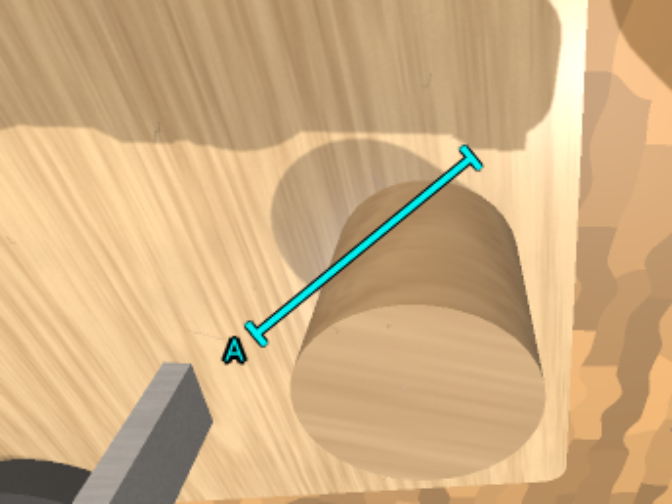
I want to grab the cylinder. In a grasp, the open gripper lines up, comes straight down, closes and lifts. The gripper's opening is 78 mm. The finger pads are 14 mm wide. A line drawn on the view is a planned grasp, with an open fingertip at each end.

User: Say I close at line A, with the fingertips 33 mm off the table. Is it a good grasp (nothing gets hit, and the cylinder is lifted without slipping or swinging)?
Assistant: No
